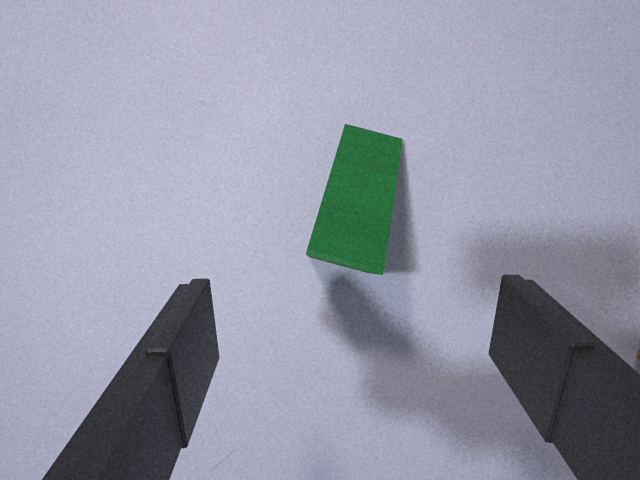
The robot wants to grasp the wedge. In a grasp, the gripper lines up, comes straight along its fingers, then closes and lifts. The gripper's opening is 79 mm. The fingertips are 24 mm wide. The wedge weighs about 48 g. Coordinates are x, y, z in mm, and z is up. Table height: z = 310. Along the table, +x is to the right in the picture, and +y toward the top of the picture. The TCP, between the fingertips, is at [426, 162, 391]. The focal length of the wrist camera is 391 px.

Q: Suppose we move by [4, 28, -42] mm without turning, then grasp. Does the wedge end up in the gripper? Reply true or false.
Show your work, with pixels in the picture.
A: Open fingertips: [254, 234] and [454, 231]
Their height above the table: 40 mm
Way in: clear.
The fingers overlap it by 15 mm from their tips.
Width at the pads: 31 mm
Once gripped, the pads press on it about 5° from head-on.
Weight: about 48 g
Center of mass: [353, 213]
The pads can hold that.
Answer: true
